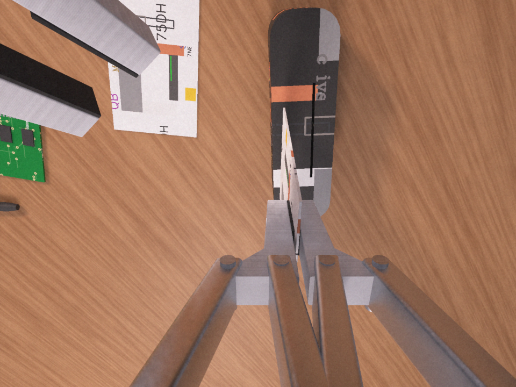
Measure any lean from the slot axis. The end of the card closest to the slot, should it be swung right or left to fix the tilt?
It should be swung left.
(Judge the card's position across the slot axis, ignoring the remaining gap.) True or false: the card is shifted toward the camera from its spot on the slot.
False
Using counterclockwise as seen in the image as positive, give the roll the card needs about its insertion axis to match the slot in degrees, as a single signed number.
2
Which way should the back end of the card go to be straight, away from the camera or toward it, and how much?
Toward the camera, 4 degrees.
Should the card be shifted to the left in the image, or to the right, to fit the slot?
It should be shifted to the right.
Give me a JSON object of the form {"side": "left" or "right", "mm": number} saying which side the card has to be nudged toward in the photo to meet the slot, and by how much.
{"side": "right", "mm": 19.4}
